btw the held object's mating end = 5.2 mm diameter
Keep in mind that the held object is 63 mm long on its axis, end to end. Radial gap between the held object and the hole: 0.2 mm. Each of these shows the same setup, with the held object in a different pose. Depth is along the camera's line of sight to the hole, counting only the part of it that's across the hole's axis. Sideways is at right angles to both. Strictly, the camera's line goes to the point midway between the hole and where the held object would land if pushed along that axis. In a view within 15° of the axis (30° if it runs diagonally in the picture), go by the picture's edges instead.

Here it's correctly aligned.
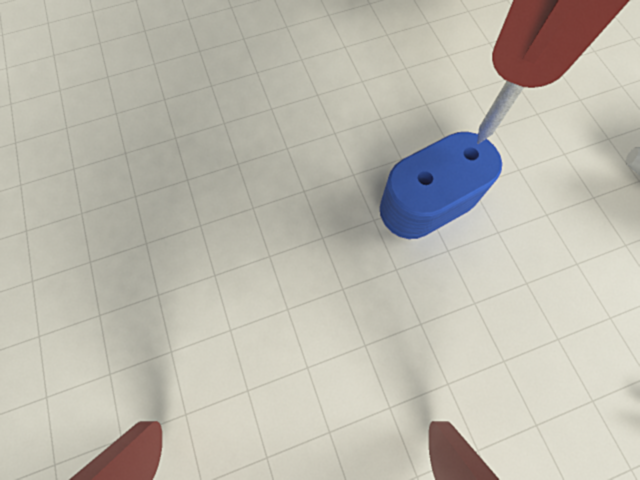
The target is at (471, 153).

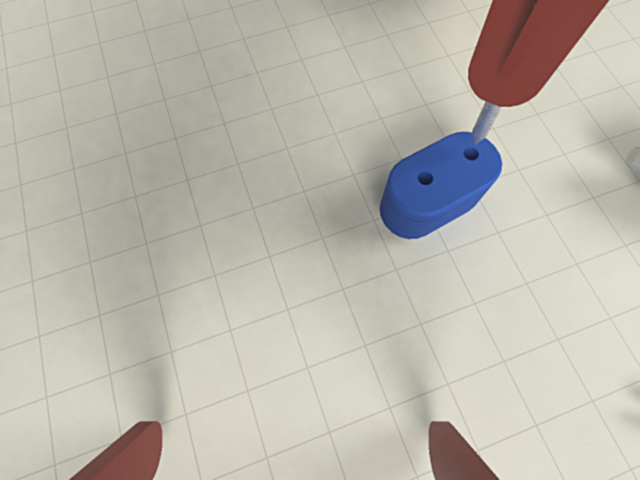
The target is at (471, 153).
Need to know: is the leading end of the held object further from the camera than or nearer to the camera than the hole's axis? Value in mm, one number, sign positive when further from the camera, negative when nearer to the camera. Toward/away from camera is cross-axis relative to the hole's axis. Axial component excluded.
0.9
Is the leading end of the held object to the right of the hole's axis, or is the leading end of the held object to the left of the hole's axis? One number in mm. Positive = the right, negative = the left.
-1.0
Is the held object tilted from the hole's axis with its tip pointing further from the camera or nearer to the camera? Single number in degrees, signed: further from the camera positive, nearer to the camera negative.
7
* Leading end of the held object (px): (474, 143)
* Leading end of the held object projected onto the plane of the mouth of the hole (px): (469, 150)

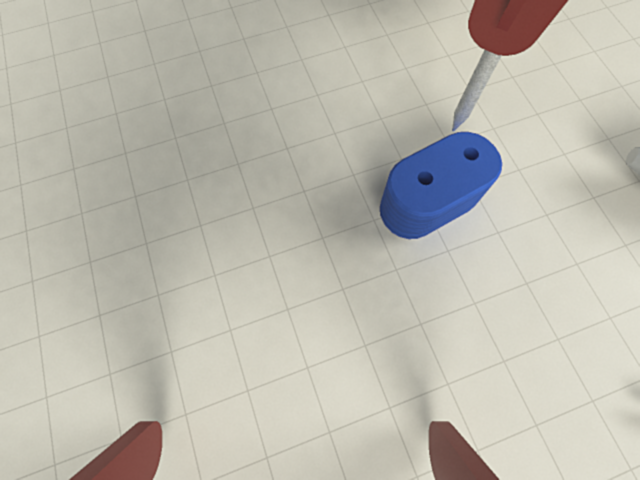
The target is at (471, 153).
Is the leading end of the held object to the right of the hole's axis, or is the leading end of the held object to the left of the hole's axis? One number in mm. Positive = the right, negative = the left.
-9.5
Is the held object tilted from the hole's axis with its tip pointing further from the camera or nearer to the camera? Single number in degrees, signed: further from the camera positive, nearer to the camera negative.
-11
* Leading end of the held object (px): (453, 130)
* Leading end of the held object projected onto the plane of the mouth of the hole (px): (446, 143)

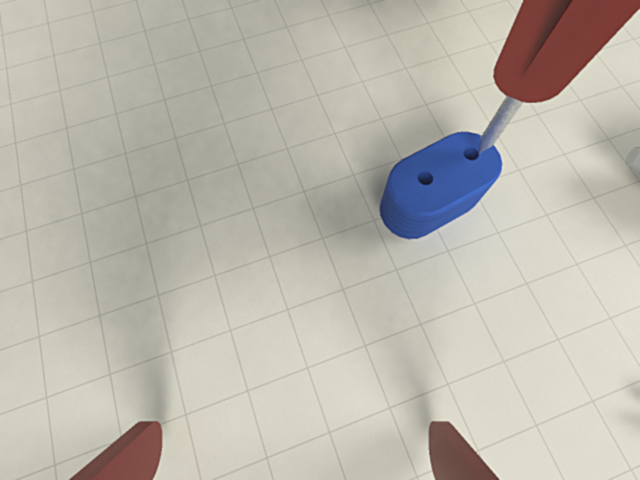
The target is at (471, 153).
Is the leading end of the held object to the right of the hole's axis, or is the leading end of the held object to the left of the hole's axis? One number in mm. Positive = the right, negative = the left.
2.2
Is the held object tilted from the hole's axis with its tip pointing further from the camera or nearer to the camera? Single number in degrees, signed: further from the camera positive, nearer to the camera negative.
0
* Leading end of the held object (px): (479, 152)
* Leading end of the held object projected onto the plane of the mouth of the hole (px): (477, 154)

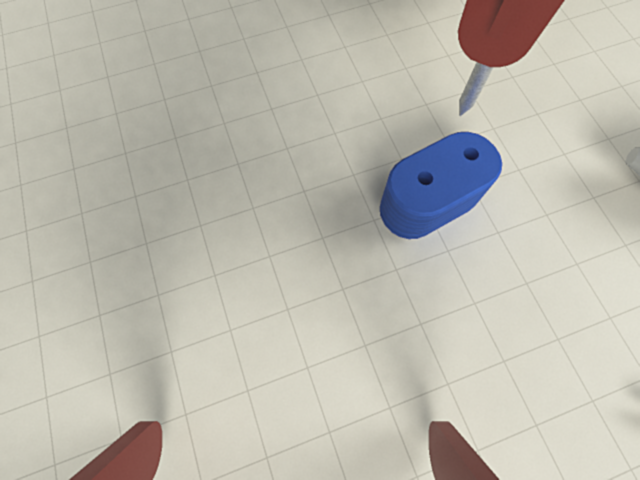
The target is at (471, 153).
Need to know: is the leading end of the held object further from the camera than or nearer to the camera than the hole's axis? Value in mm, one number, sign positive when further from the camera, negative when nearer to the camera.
5.5
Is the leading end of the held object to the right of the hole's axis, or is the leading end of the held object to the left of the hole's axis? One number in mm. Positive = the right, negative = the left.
-10.0
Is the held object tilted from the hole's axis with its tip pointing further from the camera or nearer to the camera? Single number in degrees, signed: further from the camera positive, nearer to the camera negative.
6
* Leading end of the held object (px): (460, 115)
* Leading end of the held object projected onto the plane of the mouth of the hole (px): (452, 131)

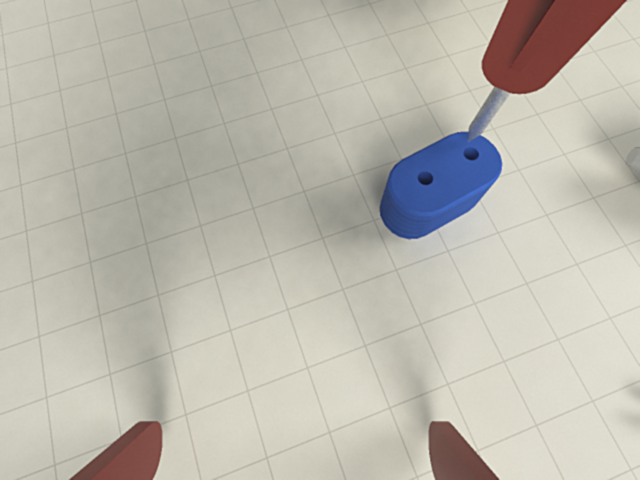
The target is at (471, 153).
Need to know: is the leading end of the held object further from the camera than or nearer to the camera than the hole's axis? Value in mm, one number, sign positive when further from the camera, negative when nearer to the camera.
3.1
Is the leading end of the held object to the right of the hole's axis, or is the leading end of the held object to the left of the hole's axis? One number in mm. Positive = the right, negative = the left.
-3.4
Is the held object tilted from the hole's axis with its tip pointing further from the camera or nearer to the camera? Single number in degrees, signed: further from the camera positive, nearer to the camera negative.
1
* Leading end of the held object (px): (468, 141)
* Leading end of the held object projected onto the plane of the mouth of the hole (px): (466, 143)
